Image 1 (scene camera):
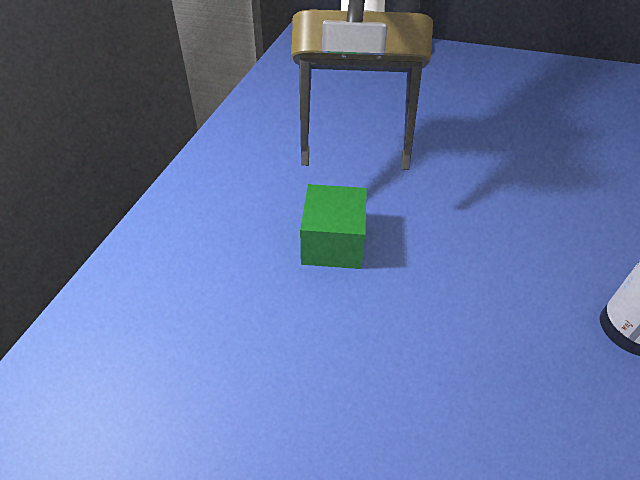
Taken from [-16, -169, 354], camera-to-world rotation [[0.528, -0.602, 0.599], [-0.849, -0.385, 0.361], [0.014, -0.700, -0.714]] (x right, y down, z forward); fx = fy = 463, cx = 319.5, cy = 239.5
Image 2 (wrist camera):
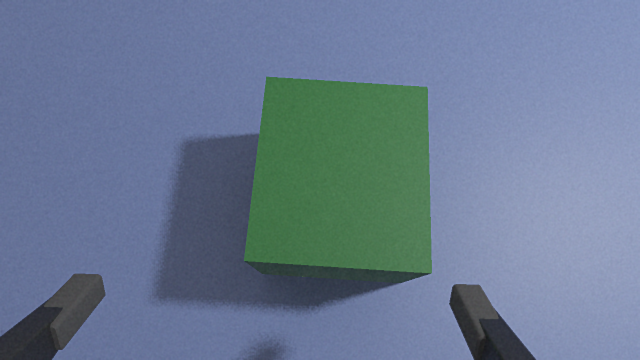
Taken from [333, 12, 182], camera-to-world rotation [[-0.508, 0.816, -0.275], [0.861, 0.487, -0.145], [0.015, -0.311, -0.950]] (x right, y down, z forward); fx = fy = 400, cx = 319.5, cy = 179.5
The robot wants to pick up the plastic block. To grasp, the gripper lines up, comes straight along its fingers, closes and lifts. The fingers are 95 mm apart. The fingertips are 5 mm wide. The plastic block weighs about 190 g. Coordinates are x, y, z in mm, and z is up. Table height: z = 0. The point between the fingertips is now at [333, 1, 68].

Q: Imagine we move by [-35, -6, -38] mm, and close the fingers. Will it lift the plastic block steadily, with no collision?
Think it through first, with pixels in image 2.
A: Open fingertips: [199, 202] and [442, 209]
Their height above the table: 30 mm
Way in: clear.
The fingers overlap it by 27 mm from their tips.
Width at the pads: 62 mm
Once gripped, the pads press on it head-on.
Weight: about 190 g
Center of mass: [338, 187]
The pads can hold that.
Answer: Yes
